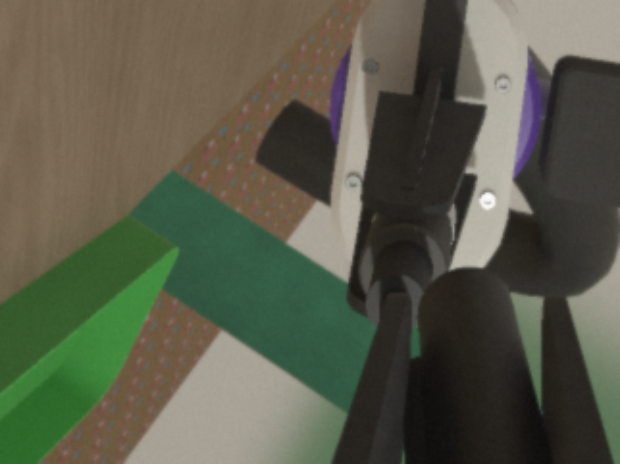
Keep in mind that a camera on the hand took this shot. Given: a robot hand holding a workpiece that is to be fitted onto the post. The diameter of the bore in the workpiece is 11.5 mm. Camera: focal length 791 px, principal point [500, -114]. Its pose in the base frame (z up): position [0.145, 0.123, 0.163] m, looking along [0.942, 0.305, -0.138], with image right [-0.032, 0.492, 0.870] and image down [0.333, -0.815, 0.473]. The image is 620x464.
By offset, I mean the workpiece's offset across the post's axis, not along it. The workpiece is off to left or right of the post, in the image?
Right

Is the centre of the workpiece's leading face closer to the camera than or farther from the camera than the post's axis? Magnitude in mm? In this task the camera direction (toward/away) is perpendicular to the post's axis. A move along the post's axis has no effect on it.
Closer, 10.8 mm

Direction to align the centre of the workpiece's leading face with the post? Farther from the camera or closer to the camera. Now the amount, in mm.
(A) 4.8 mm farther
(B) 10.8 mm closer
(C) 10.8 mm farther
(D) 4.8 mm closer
C

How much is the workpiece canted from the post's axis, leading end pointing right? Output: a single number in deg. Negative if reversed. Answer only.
-9

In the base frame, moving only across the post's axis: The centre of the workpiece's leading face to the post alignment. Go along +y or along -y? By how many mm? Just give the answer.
-y, 13.5 mm

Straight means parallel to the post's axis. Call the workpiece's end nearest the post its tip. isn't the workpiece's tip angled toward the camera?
yes

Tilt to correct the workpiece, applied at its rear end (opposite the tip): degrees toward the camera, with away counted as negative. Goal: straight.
8°

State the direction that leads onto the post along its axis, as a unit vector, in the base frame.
[0.95, 0.27, -0.14]

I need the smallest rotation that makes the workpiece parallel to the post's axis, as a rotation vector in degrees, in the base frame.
[2, -11, -4]
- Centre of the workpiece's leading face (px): [465, 309]
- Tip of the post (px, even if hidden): [389, 330]
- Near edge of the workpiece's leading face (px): [472, 265]
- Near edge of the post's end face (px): [391, 320]
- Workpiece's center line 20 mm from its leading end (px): [483, 420]
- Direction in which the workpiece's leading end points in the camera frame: [-0.15, -0.12, 0.98]
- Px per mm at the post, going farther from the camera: 6.5
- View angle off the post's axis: 28 degrees
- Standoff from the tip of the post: 12.2 mm
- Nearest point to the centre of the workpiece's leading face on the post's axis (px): [378, 376]
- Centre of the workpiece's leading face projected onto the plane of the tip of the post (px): [467, 270]
